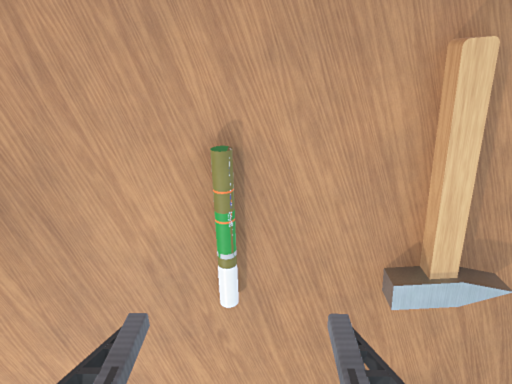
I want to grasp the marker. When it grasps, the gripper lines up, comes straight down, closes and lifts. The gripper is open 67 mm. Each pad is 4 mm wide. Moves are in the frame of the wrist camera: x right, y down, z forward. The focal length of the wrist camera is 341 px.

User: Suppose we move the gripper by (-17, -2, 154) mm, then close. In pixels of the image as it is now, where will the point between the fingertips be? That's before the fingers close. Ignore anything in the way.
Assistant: (226, 247)

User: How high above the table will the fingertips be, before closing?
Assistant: 7 mm

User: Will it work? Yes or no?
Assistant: Yes

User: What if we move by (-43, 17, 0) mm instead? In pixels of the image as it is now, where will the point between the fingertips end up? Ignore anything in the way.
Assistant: (123, 365)

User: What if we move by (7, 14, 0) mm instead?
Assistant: (257, 356)

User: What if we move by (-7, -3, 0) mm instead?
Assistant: (218, 311)

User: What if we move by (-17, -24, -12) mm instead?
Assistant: (184, 262)

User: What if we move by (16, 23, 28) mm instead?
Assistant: (275, 347)

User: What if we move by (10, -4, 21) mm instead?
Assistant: (262, 291)

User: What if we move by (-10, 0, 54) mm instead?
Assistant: (224, 282)
